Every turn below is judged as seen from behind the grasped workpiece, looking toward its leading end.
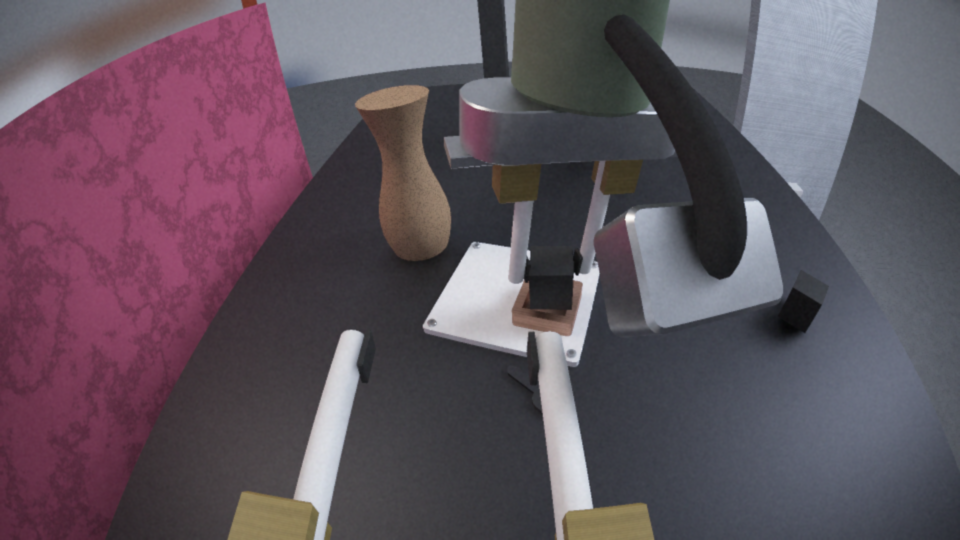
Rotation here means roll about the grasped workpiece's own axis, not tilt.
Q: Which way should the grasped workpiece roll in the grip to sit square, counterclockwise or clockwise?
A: counterclockwise

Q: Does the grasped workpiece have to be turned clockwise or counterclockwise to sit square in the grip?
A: counterclockwise

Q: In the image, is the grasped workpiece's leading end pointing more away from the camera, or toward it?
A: away
